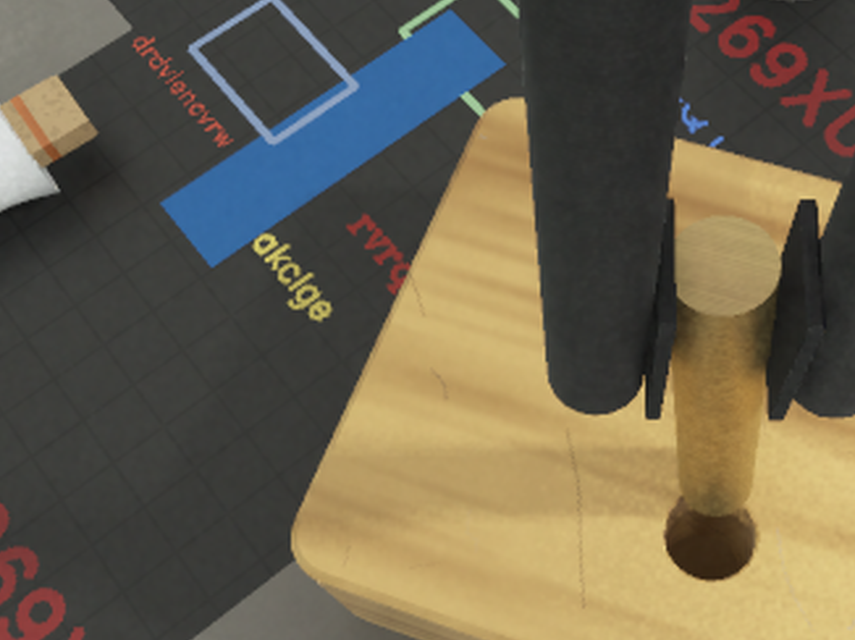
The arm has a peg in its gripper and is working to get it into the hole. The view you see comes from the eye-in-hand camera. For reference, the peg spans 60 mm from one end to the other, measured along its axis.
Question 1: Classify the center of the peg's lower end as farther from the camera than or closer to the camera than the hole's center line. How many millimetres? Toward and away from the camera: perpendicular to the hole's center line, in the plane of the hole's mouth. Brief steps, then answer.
Lower end at (715, 481), hole at (710, 534)
Gap along the axis ≈ 0.4 mm
Pushed straight in, it lands at (715, 482)
Its miss has a component of 52.1 px farther from the camera
Scale that way ≈ 7.12 px/mm
Offset = 52.1 / 7.12 = 7.3 mm
Answer: farther, 7.3 mm

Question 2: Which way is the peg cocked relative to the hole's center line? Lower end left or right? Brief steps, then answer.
Lower end at (715, 481)
50 mm back along its center line: (721, 316)
If it were straight, that would be at (751, 321)
The difference has a component of 30.8 px left
At about 10.6 px/mm, that's 30.8 / 10.6 = 2.9 mm
Its tail end leans asin(2.9 / 50) = 3° that way, so its lower end points right
Answer: right

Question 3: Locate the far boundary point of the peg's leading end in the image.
(723, 447)

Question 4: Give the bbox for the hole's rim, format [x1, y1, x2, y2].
[664, 490, 756, 579]

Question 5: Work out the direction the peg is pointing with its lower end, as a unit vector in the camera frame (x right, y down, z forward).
[0.09, 0.39, 0.92]

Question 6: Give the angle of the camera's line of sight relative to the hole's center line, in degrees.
15°

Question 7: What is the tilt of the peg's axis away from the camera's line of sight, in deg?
18°
